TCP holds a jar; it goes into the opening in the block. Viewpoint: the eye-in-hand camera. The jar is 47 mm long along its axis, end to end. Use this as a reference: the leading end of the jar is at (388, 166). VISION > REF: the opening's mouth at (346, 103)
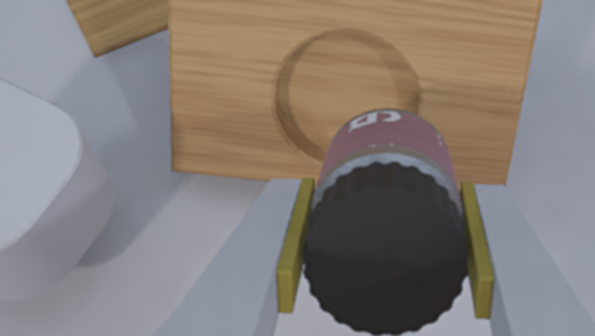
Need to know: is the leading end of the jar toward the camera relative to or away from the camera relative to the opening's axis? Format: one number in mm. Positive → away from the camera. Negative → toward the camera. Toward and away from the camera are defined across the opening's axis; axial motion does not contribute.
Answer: 3

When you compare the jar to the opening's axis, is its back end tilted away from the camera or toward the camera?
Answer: toward

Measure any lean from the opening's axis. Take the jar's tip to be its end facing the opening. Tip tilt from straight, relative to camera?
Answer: 7° away from the camera.
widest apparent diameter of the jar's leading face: 107 px
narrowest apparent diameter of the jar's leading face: 100 px
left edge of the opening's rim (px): (274, 94)
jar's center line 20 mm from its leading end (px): (387, 200)
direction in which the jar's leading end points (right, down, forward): [0.02, -0.30, 0.96]
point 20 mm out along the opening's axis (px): (339, 135)
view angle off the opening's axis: 21°
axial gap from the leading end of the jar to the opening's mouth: 27 mm
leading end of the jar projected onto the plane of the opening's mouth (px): (390, 120)
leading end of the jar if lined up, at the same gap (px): (337, 147)
